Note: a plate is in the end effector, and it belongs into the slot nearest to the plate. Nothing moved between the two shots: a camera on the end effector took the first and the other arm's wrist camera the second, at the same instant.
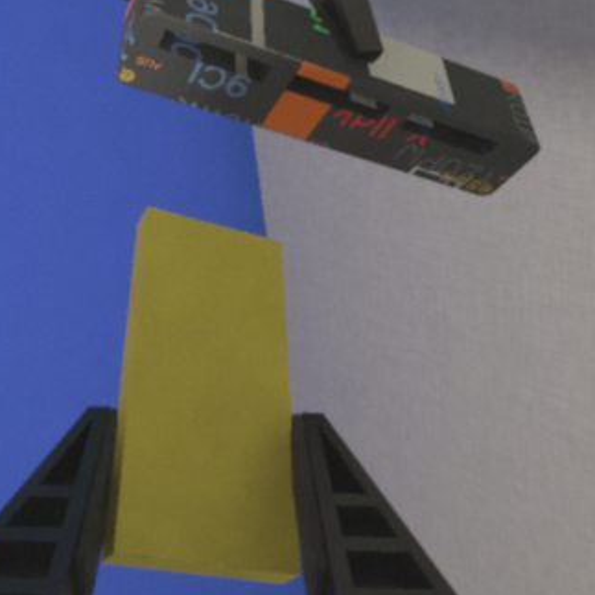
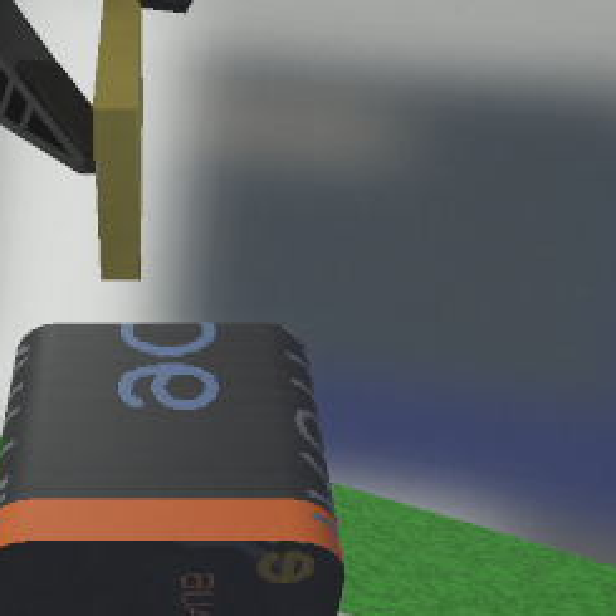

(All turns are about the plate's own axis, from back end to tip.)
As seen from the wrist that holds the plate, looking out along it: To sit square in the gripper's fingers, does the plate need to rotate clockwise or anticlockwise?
anticlockwise
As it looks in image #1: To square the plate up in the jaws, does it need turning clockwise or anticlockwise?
anticlockwise
